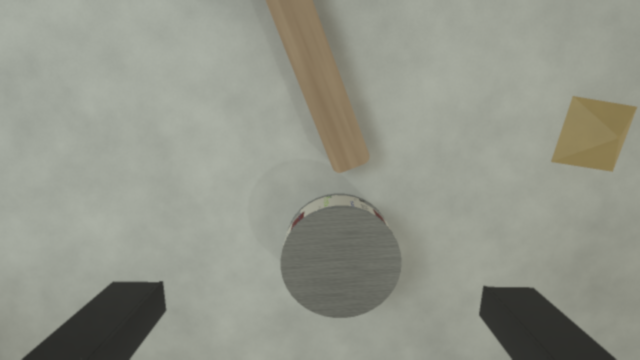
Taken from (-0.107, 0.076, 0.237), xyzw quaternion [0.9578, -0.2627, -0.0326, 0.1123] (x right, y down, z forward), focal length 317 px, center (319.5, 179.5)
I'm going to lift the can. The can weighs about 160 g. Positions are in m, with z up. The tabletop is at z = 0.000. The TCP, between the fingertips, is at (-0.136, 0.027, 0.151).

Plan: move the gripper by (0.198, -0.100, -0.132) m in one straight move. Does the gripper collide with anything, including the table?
No.

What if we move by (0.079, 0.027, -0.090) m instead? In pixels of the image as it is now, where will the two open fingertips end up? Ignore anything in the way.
(333, 92) and (513, 94)

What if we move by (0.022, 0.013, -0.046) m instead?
(238, 185) and (461, 189)

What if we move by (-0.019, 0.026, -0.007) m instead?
(78, 246) and (381, 250)

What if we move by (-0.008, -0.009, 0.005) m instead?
(155, 340) and (477, 345)
